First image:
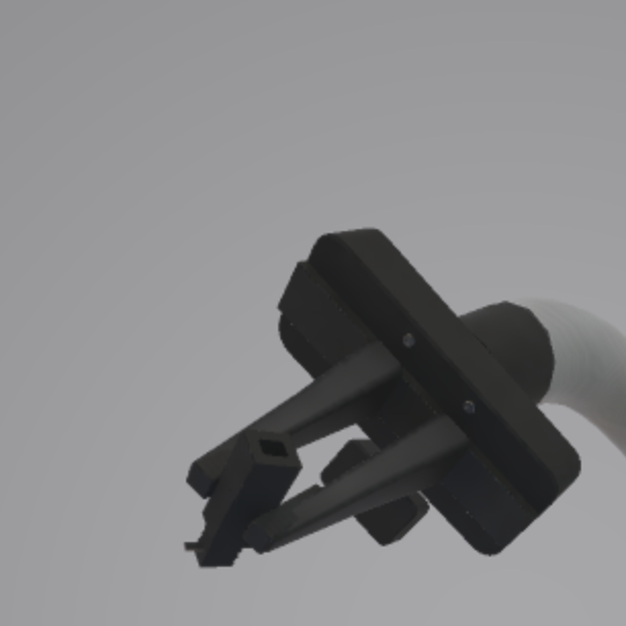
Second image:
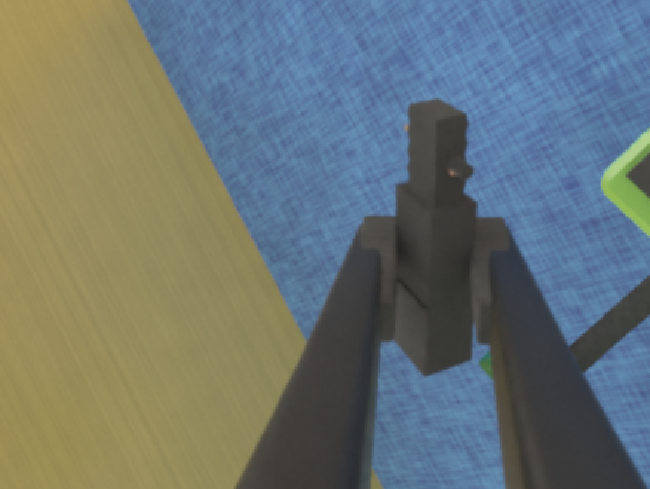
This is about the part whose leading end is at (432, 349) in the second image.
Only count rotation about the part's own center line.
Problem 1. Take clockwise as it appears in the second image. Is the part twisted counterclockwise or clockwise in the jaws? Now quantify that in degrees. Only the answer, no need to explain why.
Counterclockwise, 30°

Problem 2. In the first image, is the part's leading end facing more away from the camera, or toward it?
Toward
